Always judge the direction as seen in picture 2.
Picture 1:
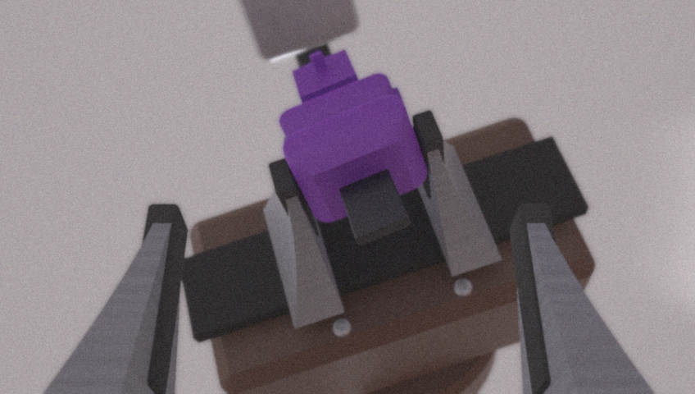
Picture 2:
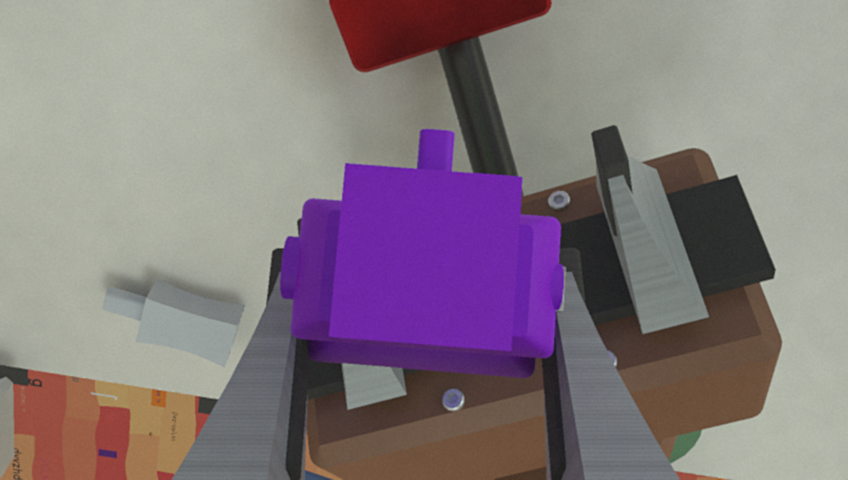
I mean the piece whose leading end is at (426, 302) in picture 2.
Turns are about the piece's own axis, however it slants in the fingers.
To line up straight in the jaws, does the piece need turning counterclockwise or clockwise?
counterclockwise
